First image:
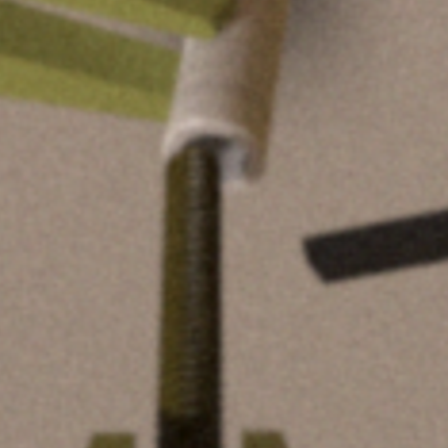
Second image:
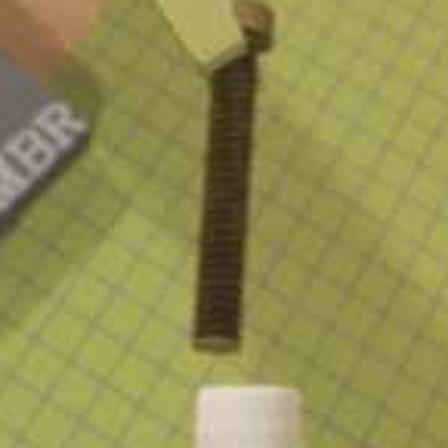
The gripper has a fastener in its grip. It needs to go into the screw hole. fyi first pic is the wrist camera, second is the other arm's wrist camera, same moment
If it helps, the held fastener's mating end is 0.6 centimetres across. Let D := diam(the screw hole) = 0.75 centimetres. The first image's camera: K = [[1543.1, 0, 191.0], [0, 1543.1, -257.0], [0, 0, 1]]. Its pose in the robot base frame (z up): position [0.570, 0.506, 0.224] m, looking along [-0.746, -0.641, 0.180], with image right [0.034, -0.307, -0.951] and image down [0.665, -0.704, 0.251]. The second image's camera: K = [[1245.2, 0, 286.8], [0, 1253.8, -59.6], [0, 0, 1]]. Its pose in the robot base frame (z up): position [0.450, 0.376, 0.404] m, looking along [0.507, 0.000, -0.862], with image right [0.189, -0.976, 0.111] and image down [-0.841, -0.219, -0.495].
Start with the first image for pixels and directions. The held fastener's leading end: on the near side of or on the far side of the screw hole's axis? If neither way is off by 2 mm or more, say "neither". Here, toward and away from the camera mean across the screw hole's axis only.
near side

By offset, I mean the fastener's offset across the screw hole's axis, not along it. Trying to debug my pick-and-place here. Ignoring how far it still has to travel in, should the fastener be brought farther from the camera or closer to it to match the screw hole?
Farther

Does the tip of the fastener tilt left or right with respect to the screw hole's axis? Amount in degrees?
left, 8°

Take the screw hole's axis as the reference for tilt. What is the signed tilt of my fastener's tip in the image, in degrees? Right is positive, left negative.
-8°

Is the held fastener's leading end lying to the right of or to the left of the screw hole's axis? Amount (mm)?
left, 2.0 mm
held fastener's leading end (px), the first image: (193, 165)
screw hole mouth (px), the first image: (213, 159)
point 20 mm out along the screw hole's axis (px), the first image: (184, 318)
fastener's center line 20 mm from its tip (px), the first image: (190, 334)
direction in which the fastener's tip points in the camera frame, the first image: [0.01, -0.55, 0.83]
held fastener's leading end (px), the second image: (216, 349)
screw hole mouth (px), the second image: (248, 389)
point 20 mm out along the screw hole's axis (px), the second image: (250, 205)
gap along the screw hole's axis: 4.1 mm
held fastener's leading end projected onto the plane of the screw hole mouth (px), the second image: (215, 389)
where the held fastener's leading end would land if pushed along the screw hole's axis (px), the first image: (199, 135)

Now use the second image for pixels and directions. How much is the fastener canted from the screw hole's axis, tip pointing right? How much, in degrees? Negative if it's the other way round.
-3

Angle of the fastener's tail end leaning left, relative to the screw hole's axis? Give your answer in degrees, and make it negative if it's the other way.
-3
